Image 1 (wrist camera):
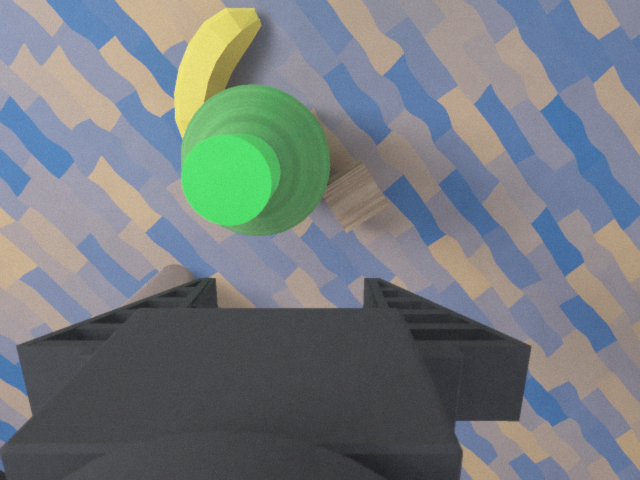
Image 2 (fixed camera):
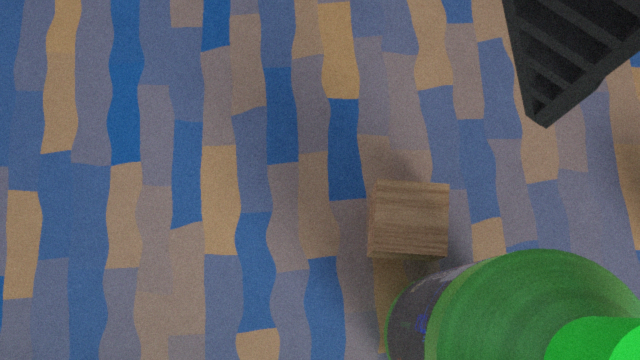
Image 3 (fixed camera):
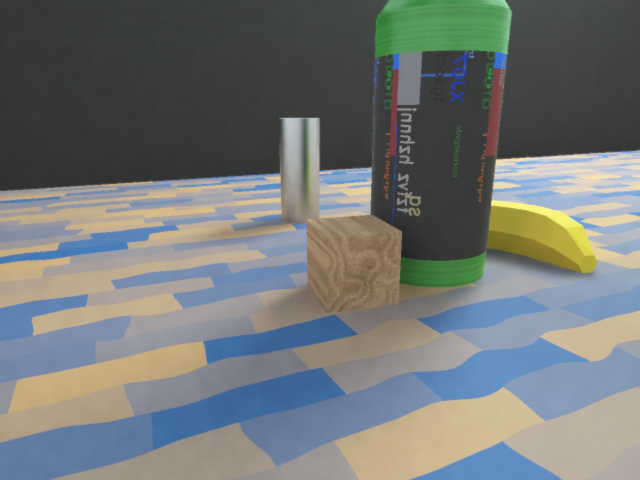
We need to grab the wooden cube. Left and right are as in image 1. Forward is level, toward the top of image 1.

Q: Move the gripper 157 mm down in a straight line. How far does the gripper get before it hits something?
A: About 86 mm
